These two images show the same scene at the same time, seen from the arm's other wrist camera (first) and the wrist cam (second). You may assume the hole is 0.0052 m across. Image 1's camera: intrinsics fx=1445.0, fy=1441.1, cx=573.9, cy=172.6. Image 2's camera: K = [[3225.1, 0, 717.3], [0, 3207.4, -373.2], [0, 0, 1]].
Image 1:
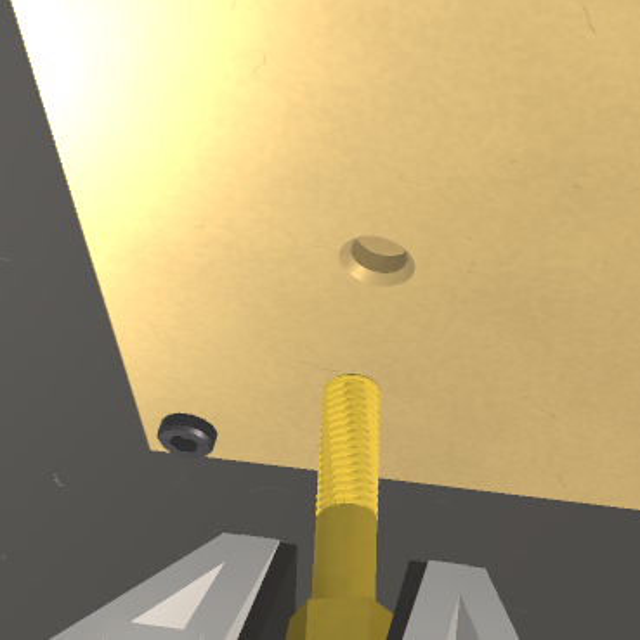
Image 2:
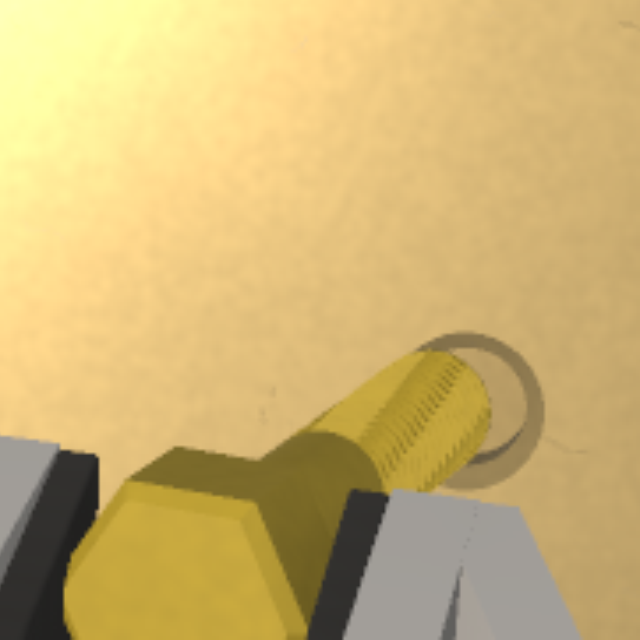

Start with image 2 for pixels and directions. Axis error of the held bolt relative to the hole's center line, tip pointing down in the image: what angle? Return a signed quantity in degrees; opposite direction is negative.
-1

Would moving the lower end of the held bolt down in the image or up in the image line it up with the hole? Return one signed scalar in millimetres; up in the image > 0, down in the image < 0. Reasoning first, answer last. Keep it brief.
Tip at (434, 408), hole at (465, 411)
Gap along the axis ≈ 12.1 mm
Pushed straight in, it lands at (468, 342)
Its miss has a component of 69.1 px up in the image
Scale that way ≈ 22.63 px/mm
Offset = 69.1 / 22.63 = 3.1 mm
Answer: -3.1

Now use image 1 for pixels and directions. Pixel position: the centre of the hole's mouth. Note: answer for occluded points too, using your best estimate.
(377, 261)

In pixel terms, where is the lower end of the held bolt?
(351, 390)

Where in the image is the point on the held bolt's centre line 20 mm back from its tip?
(343, 599)

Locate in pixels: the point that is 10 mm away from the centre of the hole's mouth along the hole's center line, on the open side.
(352, 349)

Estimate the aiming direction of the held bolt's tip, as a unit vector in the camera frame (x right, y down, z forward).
[-0.08, -0.70, 0.71]

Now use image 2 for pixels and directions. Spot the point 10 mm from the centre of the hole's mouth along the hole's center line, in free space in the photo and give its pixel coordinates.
(437, 470)

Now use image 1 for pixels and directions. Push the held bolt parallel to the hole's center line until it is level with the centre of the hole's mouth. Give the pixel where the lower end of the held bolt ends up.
(380, 283)
